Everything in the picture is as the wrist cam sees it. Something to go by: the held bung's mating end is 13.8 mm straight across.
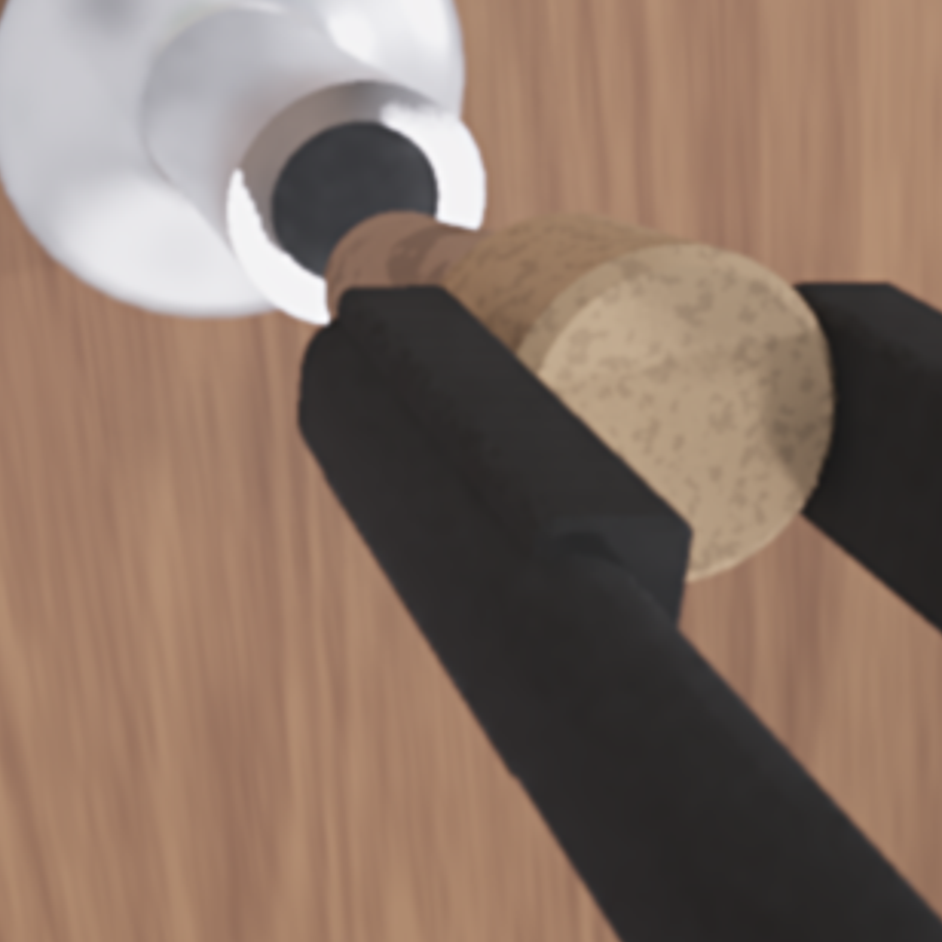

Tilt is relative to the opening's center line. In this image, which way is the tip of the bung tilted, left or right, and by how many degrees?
Left, 3 degrees
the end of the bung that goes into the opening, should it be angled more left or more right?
right
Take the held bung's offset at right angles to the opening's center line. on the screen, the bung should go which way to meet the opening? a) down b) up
b
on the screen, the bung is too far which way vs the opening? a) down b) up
a
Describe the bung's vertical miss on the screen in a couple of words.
Too far down
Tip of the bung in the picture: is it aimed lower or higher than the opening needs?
lower
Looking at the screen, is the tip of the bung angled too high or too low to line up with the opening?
Too low
